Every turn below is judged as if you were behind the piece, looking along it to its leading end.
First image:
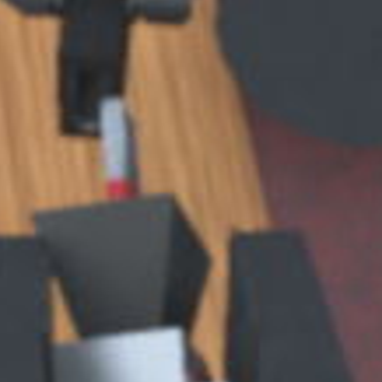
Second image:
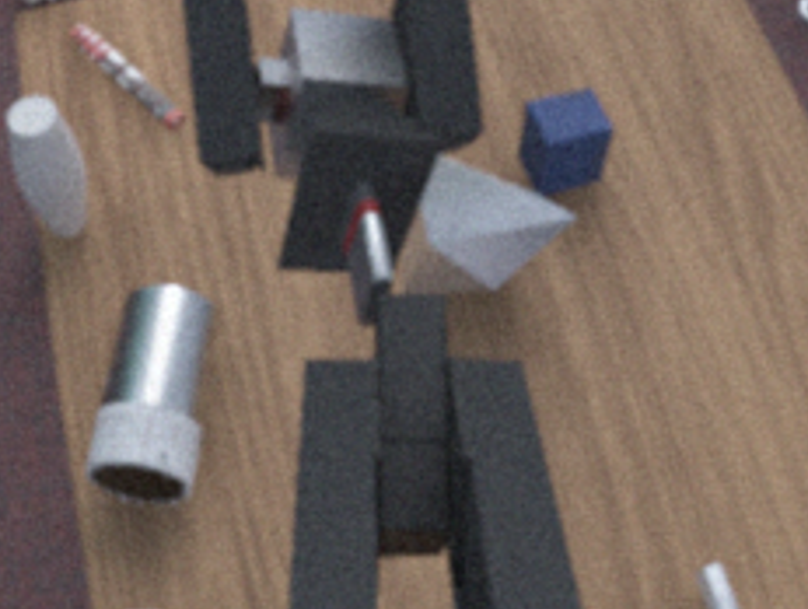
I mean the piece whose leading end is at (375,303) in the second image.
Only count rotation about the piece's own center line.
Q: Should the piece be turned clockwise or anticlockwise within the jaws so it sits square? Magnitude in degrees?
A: Clockwise, 15.6 deg
